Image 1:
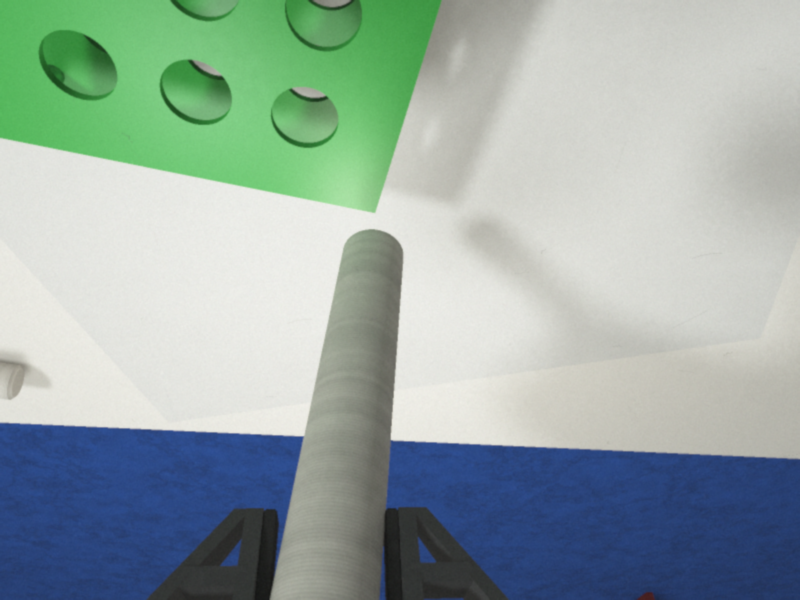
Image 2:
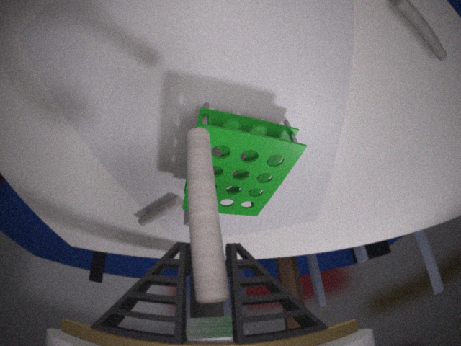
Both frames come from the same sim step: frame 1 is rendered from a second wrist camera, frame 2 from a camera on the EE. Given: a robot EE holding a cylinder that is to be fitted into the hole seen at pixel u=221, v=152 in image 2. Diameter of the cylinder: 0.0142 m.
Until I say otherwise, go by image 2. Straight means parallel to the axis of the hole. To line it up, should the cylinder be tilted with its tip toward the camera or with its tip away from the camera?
Tilt it 6° with its tip away from the camera.
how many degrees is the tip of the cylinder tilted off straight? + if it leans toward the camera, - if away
+6°
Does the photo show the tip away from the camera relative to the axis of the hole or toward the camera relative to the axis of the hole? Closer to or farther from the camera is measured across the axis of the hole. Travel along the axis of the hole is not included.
Toward
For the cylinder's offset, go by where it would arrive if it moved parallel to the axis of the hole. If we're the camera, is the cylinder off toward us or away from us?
toward us
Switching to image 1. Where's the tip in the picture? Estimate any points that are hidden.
x=373, y=251
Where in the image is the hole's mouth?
x=304, y=118
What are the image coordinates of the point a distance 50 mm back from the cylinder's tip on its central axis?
x=349, y=422
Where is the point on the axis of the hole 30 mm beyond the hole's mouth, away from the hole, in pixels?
x=291, y=204
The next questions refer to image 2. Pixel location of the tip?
x=197, y=134
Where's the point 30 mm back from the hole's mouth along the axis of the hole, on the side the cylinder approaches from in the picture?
x=222, y=184
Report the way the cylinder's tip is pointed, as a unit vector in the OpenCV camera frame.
[-0.14, -0.82, 0.56]
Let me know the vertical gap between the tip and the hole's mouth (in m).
0.012 m
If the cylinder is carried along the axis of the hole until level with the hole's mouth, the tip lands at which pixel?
x=198, y=122
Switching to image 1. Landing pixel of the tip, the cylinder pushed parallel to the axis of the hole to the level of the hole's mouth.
x=373, y=218
